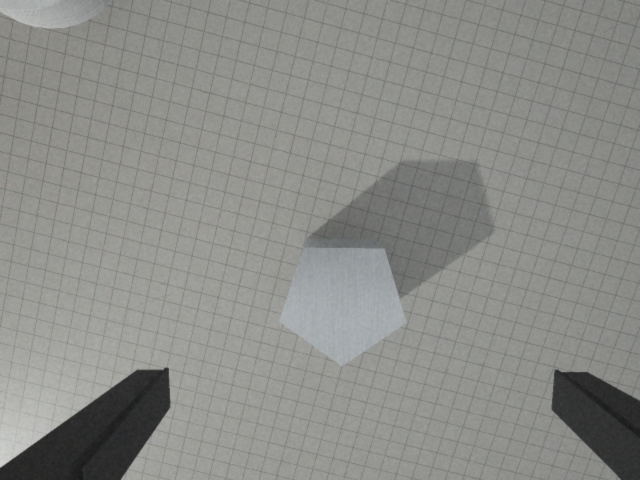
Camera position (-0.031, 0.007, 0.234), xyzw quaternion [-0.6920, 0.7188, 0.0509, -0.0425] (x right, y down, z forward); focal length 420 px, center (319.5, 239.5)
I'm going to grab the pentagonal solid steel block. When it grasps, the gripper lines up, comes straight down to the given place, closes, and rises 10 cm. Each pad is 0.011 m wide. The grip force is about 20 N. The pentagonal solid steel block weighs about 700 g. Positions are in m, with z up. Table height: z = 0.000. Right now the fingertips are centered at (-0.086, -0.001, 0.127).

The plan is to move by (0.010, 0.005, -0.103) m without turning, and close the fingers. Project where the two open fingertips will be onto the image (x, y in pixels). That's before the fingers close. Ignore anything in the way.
(232, 273) and (434, 273)

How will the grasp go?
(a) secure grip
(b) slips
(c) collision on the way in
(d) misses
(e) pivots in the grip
a
